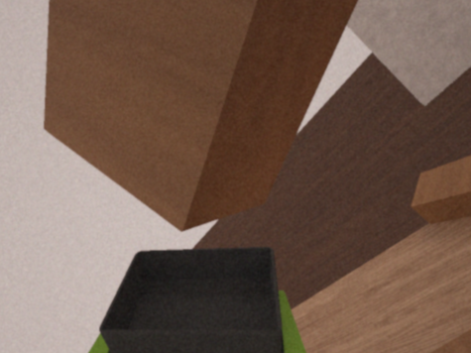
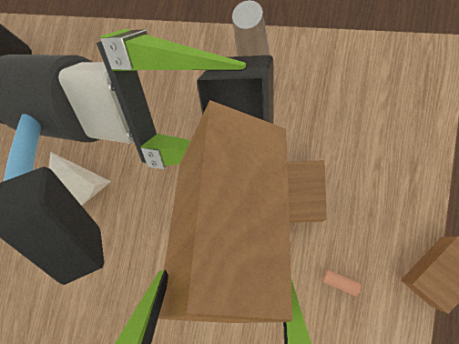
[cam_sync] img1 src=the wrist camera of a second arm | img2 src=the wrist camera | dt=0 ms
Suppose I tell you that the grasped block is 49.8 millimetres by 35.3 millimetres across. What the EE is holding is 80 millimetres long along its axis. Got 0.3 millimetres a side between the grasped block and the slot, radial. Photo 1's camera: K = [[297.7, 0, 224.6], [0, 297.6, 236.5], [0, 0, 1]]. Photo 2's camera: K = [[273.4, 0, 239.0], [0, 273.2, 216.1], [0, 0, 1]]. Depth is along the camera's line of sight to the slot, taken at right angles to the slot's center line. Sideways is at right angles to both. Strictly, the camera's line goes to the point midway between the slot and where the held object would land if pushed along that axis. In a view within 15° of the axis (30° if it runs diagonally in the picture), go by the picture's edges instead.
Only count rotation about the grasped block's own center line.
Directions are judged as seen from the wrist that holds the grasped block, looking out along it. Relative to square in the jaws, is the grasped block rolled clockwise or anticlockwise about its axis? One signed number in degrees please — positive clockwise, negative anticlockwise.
31.7
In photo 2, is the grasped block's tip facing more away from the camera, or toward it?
away
